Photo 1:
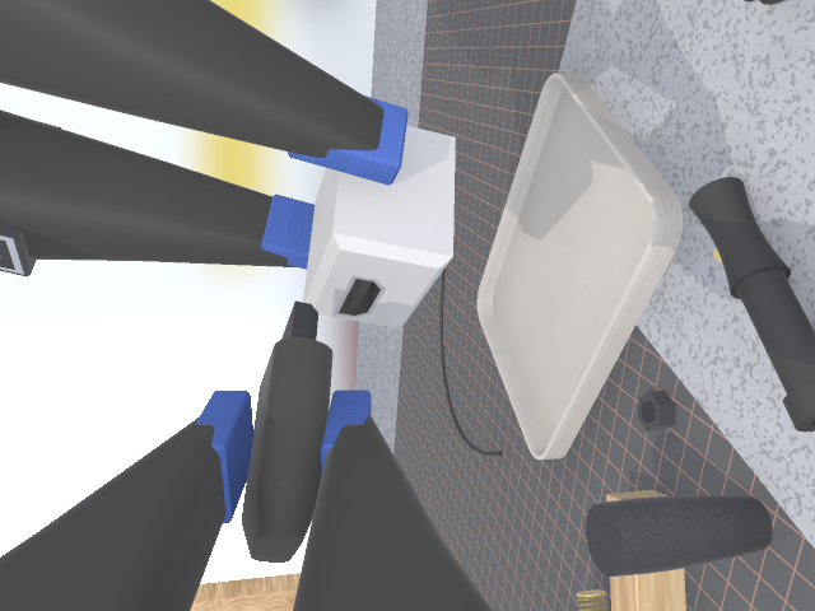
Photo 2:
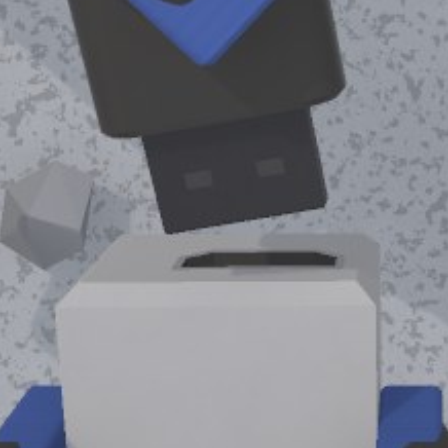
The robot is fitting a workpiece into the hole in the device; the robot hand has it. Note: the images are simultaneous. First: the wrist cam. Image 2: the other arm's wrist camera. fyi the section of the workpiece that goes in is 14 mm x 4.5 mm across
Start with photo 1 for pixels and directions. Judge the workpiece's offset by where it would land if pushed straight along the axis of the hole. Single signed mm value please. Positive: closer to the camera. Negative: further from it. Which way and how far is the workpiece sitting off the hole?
1.2
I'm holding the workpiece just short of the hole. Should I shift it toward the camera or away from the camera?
I should shift it away from the camera.
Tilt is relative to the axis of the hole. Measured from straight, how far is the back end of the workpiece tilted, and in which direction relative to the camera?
10°, toward the camera
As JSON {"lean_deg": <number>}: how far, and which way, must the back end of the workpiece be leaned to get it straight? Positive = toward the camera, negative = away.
{"lean_deg": -10}
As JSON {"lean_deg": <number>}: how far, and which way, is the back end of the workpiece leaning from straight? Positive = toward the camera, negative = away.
{"lean_deg": 10}
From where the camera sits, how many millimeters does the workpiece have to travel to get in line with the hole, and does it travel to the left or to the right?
10.2 mm, to the right
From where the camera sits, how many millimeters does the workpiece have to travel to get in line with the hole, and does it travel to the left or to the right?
10.2 mm, to the right
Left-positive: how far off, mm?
10.2 mm
